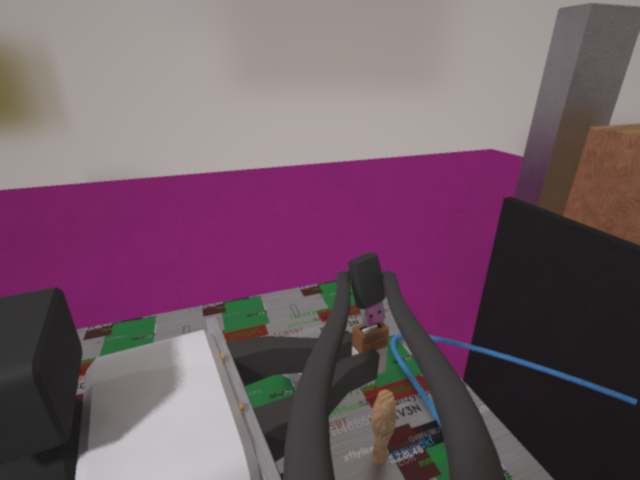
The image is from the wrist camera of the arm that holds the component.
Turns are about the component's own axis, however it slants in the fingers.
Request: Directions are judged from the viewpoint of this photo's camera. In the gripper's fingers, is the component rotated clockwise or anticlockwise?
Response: anticlockwise

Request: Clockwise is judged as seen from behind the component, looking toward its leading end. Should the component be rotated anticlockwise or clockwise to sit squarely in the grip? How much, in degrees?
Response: 31° clockwise

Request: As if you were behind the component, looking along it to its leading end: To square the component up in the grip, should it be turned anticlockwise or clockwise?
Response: clockwise

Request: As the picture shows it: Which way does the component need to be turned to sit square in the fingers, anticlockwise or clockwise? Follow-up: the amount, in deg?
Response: 31° clockwise
